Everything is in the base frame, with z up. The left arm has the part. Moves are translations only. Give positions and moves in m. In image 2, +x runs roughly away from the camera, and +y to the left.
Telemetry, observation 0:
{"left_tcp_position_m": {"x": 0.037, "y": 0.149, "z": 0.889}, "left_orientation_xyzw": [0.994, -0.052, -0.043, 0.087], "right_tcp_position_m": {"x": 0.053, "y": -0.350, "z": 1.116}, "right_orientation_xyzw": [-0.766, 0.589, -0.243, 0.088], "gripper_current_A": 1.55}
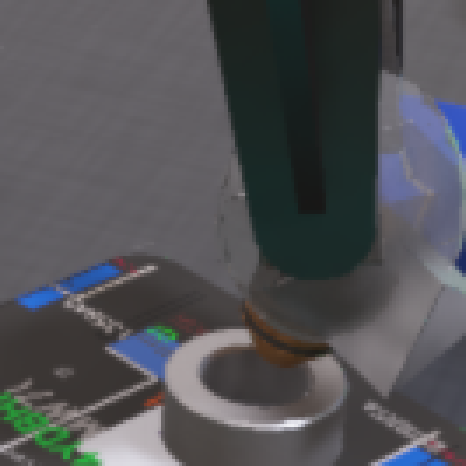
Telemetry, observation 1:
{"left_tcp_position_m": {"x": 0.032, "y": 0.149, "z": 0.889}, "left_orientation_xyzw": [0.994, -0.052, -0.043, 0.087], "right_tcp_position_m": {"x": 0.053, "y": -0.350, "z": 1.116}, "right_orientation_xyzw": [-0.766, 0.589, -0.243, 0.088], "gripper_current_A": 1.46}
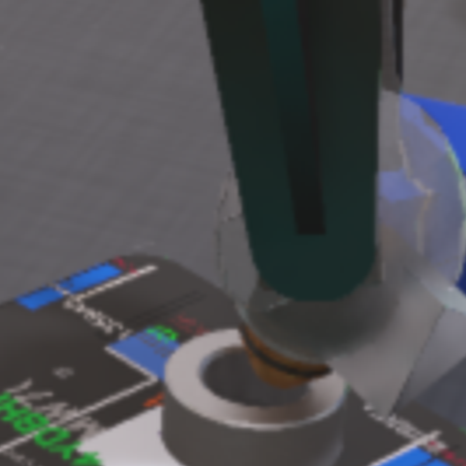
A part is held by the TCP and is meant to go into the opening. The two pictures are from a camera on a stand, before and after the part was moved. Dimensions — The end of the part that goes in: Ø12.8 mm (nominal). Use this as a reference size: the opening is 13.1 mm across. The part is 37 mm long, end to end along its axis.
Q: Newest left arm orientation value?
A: [0.994, -0.052, -0.043, 0.087]
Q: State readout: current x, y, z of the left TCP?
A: {"x": 0.032, "y": 0.149, "z": 0.889}
